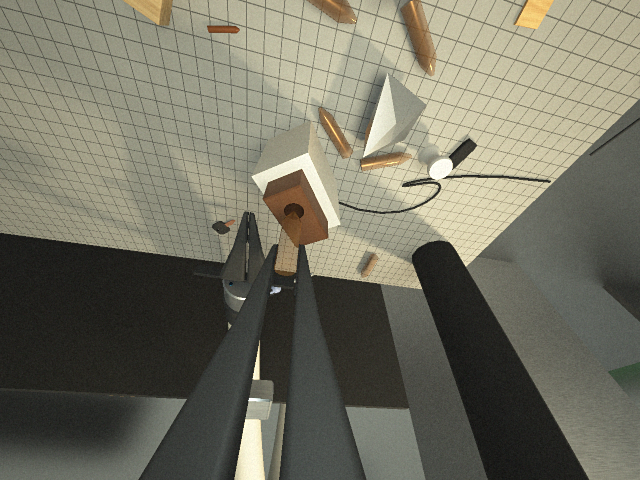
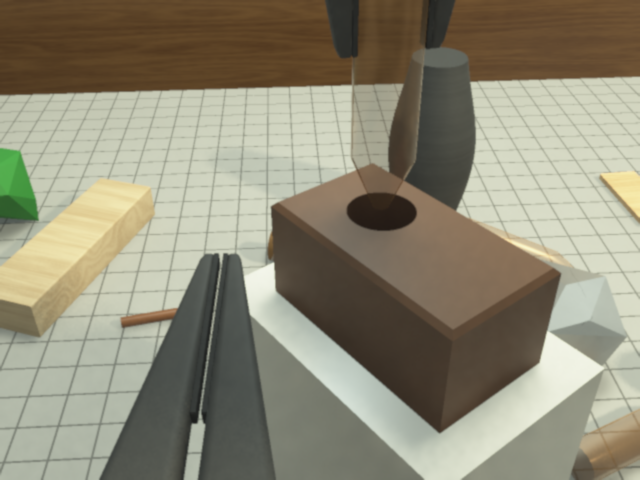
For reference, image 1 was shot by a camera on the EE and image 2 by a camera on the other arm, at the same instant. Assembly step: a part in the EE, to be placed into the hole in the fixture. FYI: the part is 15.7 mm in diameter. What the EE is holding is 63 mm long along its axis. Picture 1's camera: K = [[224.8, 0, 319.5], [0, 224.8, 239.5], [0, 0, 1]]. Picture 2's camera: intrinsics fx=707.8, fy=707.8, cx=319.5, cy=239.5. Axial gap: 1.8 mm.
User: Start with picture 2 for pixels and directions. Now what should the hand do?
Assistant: It's lined up and straight, so slide it straight in.
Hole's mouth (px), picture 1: (294,211)
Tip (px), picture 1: (293,213)
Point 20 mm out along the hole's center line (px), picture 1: (292,226)
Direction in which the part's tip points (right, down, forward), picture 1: [0.00, -0.69, 0.73]
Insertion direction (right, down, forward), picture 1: [0.00, -0.69, 0.73]
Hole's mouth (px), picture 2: (381,210)
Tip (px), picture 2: (380,205)
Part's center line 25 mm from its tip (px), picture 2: (385,114)
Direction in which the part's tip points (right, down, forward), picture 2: [0.01, 0.81, 0.58]
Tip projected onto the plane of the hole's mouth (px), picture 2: (380,211)
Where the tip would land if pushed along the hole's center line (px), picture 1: (293,211)
